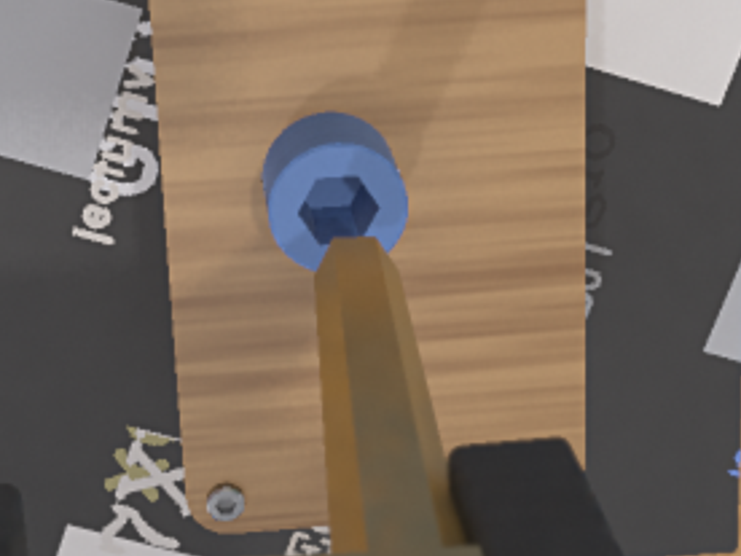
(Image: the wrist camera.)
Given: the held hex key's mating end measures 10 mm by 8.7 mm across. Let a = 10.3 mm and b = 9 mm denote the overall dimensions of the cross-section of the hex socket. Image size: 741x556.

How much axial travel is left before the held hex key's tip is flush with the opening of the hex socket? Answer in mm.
11 mm
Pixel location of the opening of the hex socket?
(338, 210)
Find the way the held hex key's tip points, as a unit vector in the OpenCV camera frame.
[0.02, -0.12, 0.99]
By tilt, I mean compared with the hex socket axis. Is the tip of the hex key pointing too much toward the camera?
No
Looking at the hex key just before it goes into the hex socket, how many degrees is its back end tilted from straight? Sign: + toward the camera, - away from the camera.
+8°
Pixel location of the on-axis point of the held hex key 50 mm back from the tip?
(383, 451)
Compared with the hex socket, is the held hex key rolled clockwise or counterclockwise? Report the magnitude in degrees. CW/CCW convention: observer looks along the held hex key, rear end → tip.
0°
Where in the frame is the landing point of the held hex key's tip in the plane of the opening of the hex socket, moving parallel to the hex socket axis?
(345, 233)
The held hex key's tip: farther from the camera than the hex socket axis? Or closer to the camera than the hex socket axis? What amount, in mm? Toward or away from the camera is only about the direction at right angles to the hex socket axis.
farther, 3 mm
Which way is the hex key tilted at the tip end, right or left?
Right
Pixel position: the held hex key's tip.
(356, 271)
